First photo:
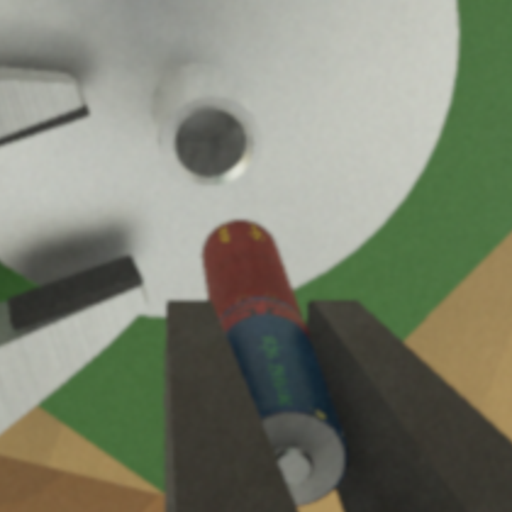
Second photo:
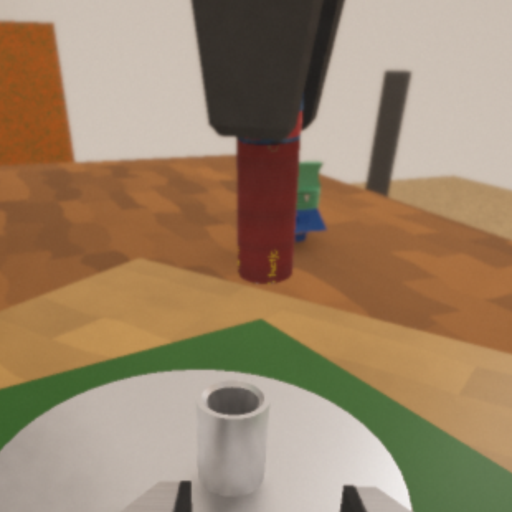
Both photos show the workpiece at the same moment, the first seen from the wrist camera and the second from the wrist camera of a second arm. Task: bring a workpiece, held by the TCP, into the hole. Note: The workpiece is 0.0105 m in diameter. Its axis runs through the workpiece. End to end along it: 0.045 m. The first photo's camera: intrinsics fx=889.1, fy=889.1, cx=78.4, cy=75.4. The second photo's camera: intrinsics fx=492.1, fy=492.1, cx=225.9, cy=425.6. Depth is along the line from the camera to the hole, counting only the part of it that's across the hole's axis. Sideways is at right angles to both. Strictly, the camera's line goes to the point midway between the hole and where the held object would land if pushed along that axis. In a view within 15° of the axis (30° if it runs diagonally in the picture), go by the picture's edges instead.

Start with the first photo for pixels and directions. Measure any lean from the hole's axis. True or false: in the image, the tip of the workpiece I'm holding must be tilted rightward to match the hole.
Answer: False
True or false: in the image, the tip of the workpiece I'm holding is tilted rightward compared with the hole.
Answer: True
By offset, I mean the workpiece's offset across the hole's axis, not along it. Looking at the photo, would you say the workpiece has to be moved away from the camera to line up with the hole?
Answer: No
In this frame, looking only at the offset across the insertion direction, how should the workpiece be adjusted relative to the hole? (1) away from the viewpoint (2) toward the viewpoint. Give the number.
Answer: 2
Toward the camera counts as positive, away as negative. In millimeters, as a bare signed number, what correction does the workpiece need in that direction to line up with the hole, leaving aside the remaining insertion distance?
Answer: 5
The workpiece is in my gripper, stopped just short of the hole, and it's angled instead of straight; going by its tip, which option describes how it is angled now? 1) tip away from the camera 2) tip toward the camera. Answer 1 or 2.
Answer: 1
